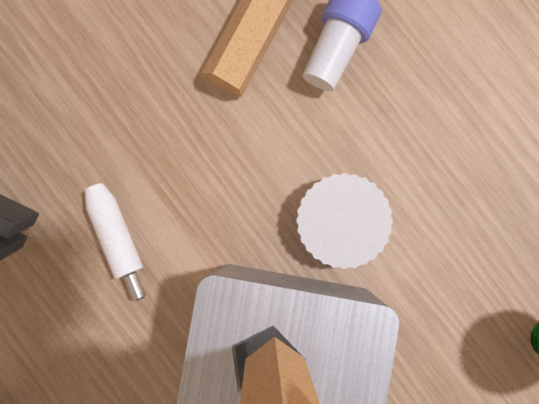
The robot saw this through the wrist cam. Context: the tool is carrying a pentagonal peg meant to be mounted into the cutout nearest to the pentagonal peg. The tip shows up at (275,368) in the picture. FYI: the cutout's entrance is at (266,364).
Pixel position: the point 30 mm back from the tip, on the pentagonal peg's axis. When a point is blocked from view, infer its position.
(278,403)
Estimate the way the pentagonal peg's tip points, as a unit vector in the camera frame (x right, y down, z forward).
[-0.02, 0.06, 1.00]
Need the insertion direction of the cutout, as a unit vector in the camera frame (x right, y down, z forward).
[0.03, 0.04, 1.00]
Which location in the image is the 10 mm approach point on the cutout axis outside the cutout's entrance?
(265,375)
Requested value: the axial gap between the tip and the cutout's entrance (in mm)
0.7 mm
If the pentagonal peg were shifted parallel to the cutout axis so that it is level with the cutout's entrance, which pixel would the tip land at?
(275,367)
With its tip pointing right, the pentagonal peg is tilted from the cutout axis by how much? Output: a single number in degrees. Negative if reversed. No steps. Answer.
-2.8
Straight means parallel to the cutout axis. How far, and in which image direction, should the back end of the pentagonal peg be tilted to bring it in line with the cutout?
2.8° to the left
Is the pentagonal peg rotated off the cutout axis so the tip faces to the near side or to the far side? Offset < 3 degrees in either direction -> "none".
none
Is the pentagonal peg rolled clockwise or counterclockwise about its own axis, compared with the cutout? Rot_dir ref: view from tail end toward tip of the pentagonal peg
counterclockwise
